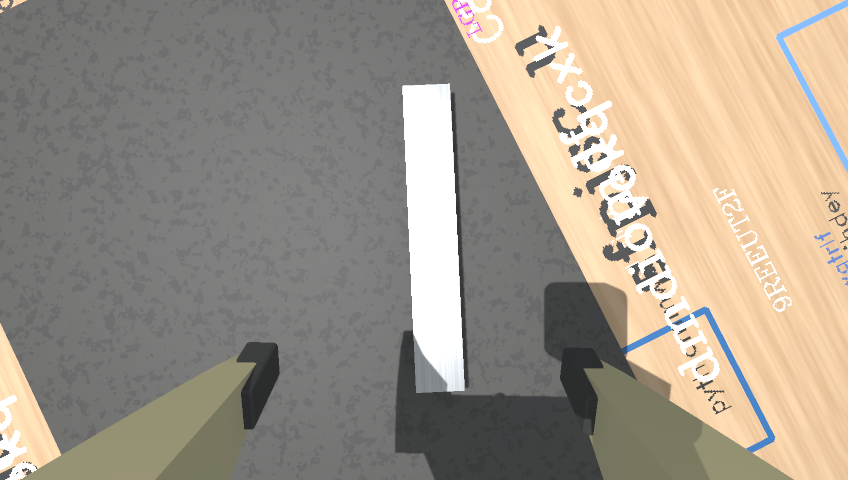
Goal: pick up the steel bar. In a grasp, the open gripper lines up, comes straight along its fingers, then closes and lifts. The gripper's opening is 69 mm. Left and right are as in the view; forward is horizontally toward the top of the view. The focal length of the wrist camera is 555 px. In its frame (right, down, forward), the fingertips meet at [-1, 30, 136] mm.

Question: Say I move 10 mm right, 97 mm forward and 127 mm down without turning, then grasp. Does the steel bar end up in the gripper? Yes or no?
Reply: No

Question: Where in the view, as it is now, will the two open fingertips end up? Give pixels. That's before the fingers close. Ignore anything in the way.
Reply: [369, 110] and [512, 113]

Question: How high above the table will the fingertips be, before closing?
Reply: 26 mm
